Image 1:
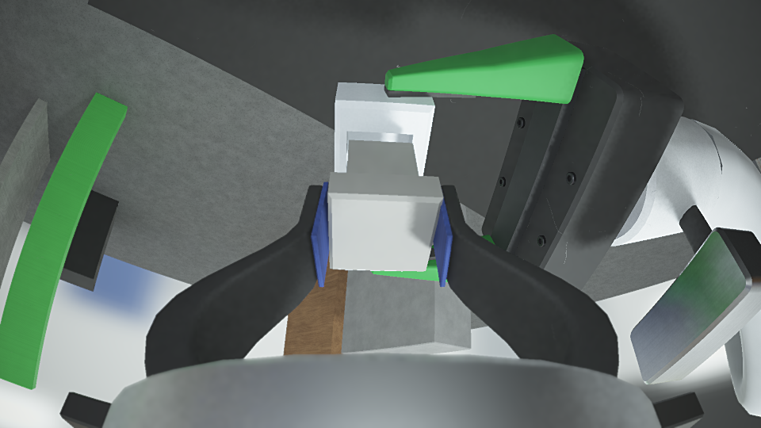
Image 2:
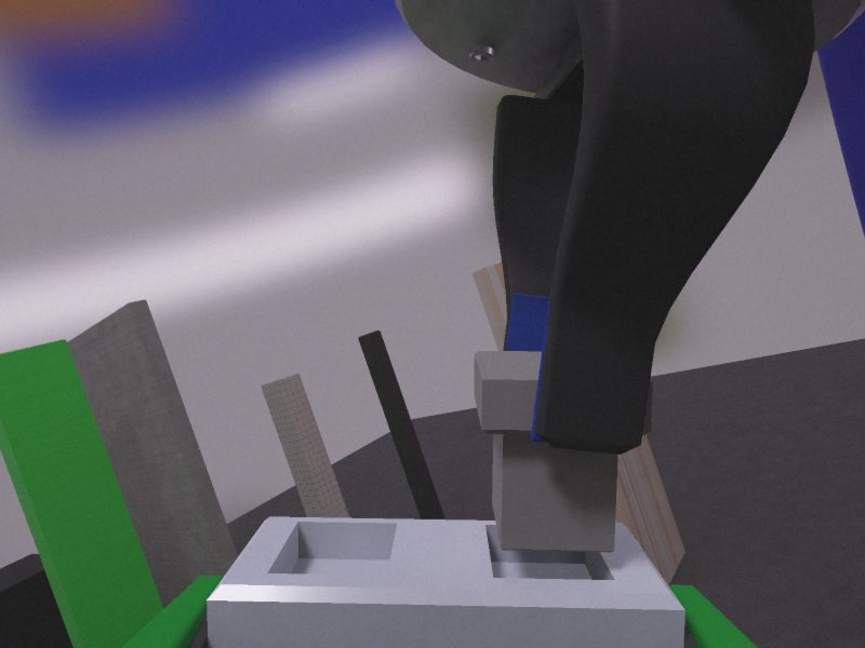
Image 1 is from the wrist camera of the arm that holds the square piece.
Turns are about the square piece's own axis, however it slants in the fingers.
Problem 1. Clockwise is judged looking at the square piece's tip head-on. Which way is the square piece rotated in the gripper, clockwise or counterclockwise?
counterclockwise
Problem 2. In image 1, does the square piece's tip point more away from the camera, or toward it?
away
